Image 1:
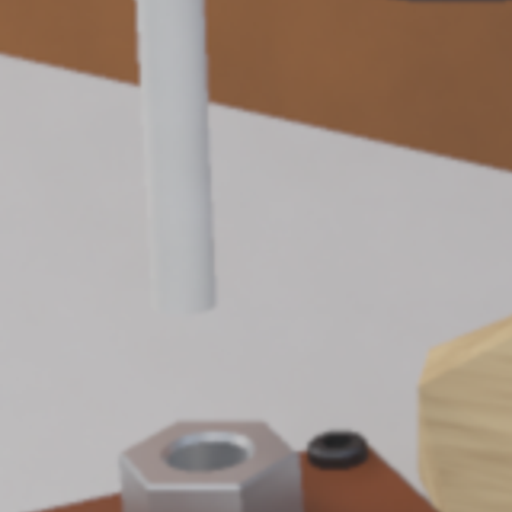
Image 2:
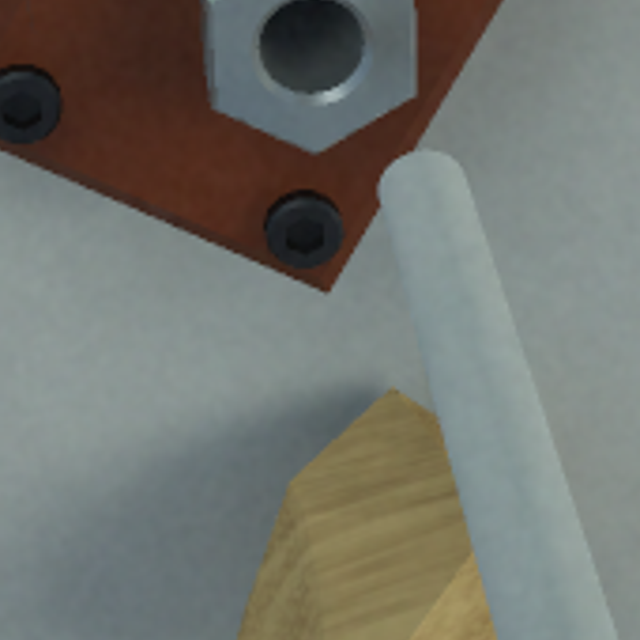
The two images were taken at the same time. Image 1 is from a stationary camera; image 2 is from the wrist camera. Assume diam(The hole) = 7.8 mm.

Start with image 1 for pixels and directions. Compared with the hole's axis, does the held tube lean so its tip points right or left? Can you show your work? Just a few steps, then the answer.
Tip at (184, 305)
20 mm back along its center line: (174, 102)
If it were straight, that would be at (166, 106)
The difference has a component of 8.8 px right
At about 10.67 px/mm, that's 8.8 / 10.67 = 0.8 mm
Its back end leans asin(0.8 / 20) = 2° that way, so its tip points left
Answer: left
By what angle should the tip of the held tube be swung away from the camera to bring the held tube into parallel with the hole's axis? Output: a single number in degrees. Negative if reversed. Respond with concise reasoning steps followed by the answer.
If it were straight, the held tube would be seen about 68° from end-on
It's seen about 72° from end-on
Its back end leans 72 - 68 = 4° farther from the camera, so its tip points closer to the camera
Answer: 4
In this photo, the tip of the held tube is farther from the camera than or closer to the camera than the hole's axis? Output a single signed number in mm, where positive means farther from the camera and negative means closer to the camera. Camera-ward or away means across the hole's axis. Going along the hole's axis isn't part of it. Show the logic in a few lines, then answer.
Image 1: tip at (184, 305), hole at (207, 451)
Image 2: tip at (422, 188), hole at (312, 49)
Let g be the gap along the axis, d the offset away from image 1's camera, and s the offset to the right in image 1
s ≈ -0.9 mm
In image 1 it looks 14.2 mm out along the axis: 0.91 g + 0.41 d = 14.2
In image 2 it looks 11.1 mm out along the axis: 0.43 g + 0.77 d + 0.47 s = 11.1
Solving: g = 11.8 mm, d = 8.4 mm
Answer: 8.4
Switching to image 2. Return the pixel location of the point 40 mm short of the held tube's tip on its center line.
(541, 588)
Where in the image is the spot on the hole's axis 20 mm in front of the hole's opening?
(344, 179)
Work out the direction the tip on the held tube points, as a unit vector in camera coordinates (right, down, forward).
[-0.04, -0.40, 0.92]
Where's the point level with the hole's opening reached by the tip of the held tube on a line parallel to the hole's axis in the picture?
(398, 111)
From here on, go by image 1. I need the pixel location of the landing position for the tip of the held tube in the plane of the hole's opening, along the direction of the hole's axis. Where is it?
(194, 417)
